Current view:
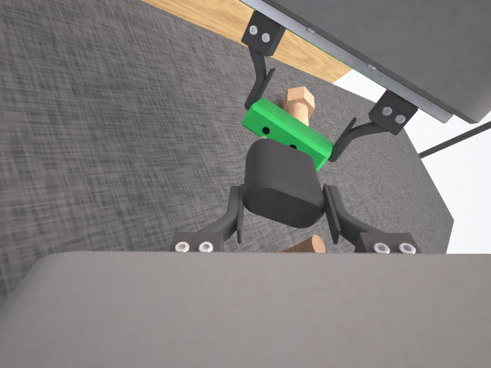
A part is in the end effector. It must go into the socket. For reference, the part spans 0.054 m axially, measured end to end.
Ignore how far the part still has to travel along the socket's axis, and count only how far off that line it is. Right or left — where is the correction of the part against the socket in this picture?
Left
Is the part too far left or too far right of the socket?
right
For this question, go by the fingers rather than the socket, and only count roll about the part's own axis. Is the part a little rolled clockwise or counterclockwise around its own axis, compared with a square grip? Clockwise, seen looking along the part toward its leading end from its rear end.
Clockwise
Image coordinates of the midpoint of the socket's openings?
(279, 139)
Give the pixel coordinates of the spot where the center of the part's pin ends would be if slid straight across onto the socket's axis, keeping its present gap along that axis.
(275, 144)
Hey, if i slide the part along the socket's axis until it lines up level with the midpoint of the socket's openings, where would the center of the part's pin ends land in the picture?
(282, 140)
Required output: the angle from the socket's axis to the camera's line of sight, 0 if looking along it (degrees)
26°
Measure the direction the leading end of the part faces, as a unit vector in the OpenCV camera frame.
[0.04, -0.61, 0.79]
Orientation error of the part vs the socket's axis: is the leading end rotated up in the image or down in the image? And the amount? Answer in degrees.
Up, 6°
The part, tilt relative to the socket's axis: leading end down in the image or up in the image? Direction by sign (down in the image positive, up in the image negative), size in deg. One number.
-6
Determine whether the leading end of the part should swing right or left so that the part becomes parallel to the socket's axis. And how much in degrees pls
Right, 19°
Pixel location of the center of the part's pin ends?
(278, 145)
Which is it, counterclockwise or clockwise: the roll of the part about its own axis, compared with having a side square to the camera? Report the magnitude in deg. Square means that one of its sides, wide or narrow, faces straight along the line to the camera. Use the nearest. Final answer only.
Clockwise, 33°
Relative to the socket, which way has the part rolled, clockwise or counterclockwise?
Counterclockwise
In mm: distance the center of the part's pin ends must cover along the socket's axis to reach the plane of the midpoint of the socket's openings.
8.2 mm
